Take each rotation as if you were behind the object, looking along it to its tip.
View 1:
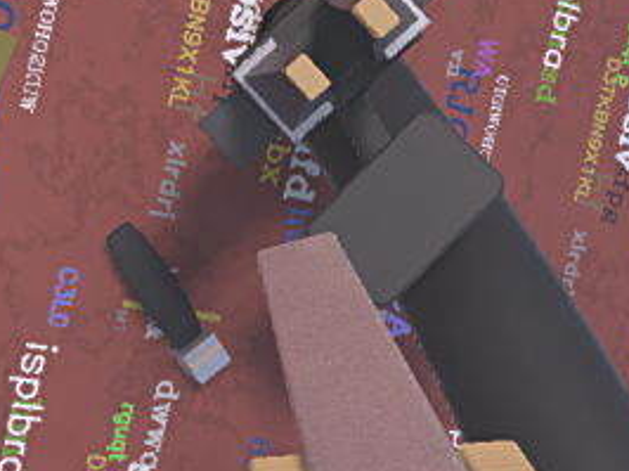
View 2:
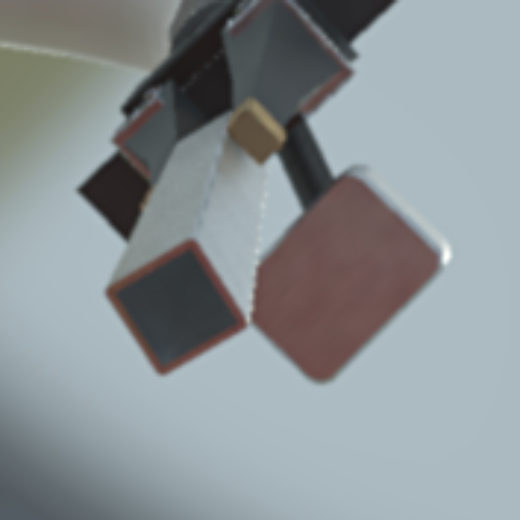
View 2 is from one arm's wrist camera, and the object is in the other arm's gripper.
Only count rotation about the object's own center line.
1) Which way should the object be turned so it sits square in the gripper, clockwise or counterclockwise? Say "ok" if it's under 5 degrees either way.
Clockwise
